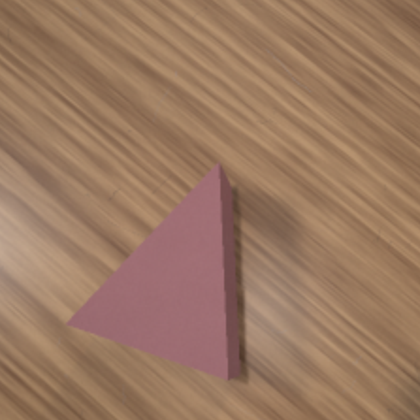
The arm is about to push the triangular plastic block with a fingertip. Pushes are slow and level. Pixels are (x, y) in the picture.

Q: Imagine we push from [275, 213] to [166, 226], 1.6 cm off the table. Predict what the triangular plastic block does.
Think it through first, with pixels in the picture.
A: In the picture, it goes mostly left.
The center of mass is at [182, 290].
The push's line passes above the center of mass.
Pushing left, above the center of mass, turns it counterclockwise.
Answer: It slides, and turns counterclockwise by about 50° (seen from above).
